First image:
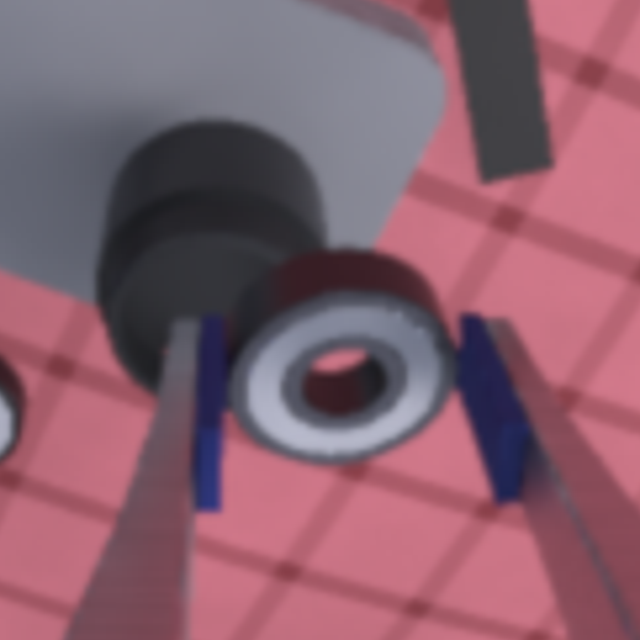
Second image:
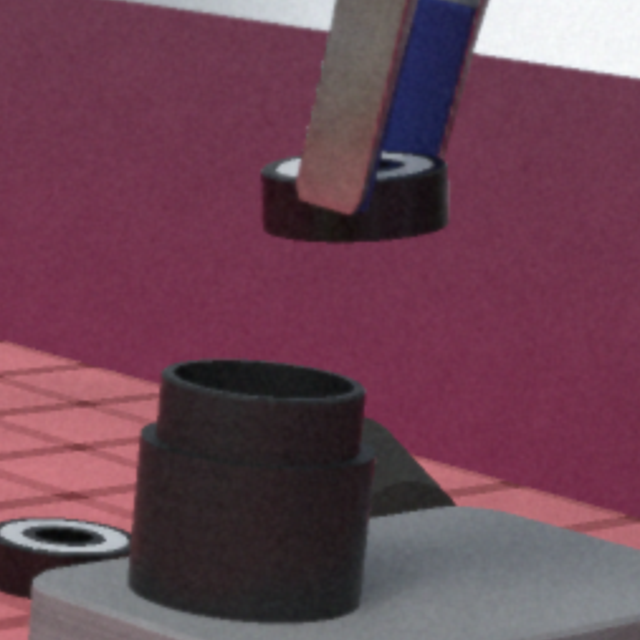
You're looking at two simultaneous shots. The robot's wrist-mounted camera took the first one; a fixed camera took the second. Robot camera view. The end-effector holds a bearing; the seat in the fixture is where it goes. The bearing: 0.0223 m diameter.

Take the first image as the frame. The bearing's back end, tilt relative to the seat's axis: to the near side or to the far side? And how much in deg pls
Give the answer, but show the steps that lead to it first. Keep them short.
If it were straight, the bearing would be seen about 34° from end-on
It's seen about 41° from end-on
Its back end leans 41 - 34 = 7° to the far side, so its leading end points to the near side
Final answer: 7 degrees to the far side
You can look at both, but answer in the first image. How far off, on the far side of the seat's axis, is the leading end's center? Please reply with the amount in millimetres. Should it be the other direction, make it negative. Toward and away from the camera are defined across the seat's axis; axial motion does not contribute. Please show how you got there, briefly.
The first image: leading end at [333, 337], seat at [214, 328]
The second image: leading end at [355, 224], seat at [263, 379]
Let g be the gap along the axis, d the offset away from the first image's camera, and s the offset to the right in the first image
s ≈ 12.8 mm
In the first image it looks 0.8 mm out along the axis: 0.55 g + 0.83 d - 0.06 s = 0.8
In the second image it looks 19.4 mm out along the axis: 0.98 g + 0.05 d - 0.18 s = 19.4
Solving: g = 22.8 mm, d = -13.2 mm
Final answer: -13.2
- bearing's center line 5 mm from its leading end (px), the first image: [341, 370]
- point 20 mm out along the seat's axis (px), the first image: [213, 430]
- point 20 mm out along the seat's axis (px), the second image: [278, 222]
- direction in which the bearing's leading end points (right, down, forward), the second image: [0.04, 0.95, 0.29]
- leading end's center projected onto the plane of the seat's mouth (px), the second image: [336, 410]
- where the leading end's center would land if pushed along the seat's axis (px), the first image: [318, 227]
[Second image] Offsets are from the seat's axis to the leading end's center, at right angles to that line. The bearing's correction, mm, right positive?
-9.3 mm
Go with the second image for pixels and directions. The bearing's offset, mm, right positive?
9.3 mm
